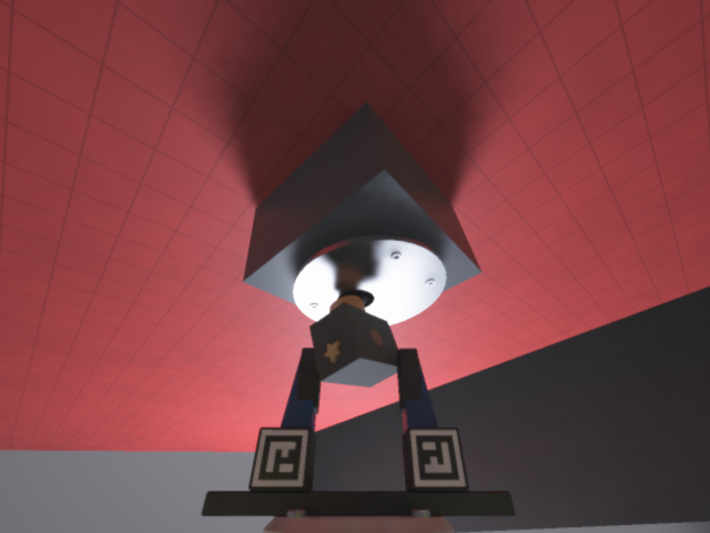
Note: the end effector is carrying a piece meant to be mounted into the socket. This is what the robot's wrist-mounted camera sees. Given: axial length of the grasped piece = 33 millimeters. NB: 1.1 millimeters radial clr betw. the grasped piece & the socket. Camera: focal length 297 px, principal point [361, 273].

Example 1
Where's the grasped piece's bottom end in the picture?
[345, 305]

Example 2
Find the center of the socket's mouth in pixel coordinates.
[355, 300]

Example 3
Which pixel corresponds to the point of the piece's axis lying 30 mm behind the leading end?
[363, 367]

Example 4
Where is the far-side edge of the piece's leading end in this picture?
[346, 314]

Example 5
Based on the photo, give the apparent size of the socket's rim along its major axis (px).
39 px

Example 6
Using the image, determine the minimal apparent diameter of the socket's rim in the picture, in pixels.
21 px

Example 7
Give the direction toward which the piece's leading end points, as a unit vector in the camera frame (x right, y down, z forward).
[-0.27, -0.76, 0.59]

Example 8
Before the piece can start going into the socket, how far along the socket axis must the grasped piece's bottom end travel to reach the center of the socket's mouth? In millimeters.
3.9 mm

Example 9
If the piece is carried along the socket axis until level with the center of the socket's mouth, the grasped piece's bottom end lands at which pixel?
[345, 298]

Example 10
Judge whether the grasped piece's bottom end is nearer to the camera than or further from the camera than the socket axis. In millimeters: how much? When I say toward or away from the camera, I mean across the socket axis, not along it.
nearer, 2.6 mm

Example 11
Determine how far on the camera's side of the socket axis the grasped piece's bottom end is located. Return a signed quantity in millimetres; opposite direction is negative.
2.6

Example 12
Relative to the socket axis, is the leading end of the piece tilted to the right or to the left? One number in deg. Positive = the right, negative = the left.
-10

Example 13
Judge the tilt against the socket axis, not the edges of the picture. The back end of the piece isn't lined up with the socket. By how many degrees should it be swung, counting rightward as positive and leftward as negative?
-10°
